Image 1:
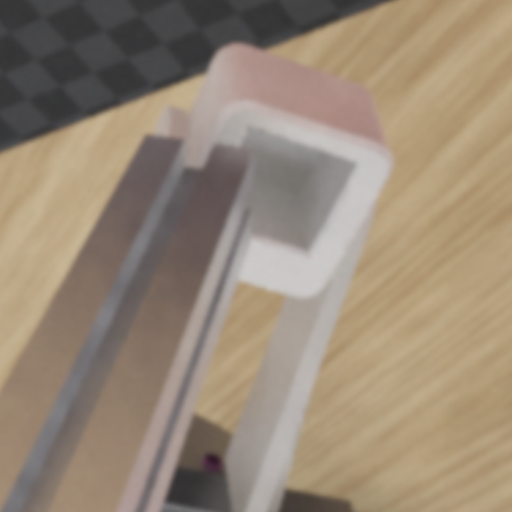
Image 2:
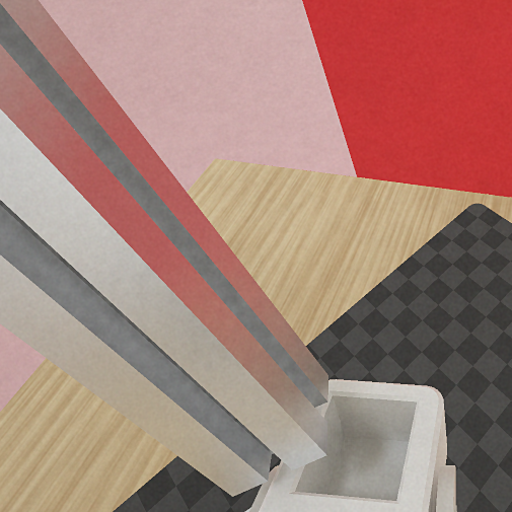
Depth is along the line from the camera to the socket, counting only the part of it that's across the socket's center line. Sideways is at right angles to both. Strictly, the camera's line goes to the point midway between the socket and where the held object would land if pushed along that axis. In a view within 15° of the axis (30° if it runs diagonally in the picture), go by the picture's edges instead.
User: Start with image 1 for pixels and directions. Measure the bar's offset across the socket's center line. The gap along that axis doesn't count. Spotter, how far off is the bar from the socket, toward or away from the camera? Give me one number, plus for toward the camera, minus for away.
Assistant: +6 mm
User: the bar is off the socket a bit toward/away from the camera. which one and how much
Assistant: toward, 6 mm
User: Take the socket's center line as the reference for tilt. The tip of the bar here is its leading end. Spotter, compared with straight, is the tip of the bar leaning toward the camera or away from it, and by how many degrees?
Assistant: Away from the camera, 4°
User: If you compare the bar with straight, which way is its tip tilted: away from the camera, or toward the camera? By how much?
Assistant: Away from the camera, 4 degrees
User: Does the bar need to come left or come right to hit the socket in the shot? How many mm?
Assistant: Right, 15 mm
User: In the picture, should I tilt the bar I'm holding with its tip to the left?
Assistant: Yes
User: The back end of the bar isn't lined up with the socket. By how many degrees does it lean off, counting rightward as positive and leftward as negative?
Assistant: -14°
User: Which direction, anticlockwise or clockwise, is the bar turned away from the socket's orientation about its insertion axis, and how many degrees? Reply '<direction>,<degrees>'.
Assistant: anticlockwise,21
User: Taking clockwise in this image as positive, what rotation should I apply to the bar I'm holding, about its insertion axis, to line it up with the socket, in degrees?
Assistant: +21°
